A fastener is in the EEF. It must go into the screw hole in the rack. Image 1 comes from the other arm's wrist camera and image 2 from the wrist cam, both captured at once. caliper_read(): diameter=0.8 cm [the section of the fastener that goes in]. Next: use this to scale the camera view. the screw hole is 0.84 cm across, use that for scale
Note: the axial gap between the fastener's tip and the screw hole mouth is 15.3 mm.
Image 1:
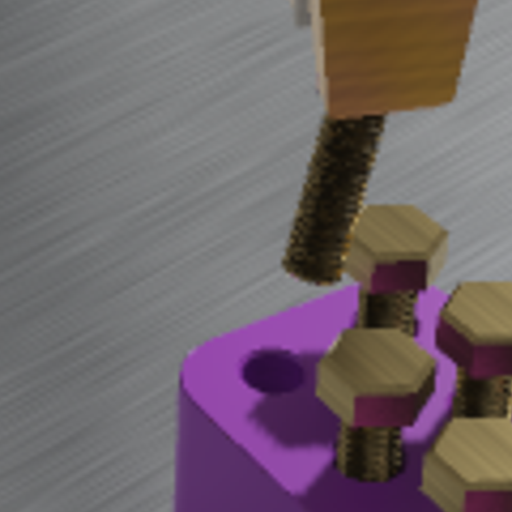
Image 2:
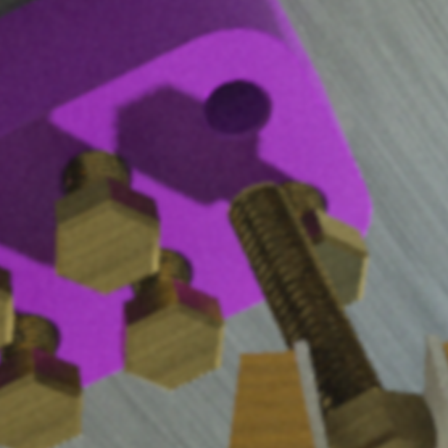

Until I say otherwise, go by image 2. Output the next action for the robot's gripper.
Swing the fastener's tail end 6 degrees to the left and 16 degrees nearer to the camera, pivoting on its leading end. Shift the fastener 1 mm to the right and 4 mm nearer to the camera. Then guide it straight in.
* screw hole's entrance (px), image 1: (273, 370)
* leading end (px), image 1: (310, 272)
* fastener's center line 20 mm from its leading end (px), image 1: (352, 126)
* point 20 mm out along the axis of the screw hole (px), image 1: (282, 242)
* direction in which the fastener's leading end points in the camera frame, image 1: [-0.25, 0.92, 0.31]
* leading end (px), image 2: (256, 204)
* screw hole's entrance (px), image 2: (236, 109)
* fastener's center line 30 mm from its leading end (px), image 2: (353, 406)
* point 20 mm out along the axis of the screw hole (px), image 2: (265, 200)
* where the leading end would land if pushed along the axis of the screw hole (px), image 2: (234, 135)
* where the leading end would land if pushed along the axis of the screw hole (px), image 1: (303, 369)
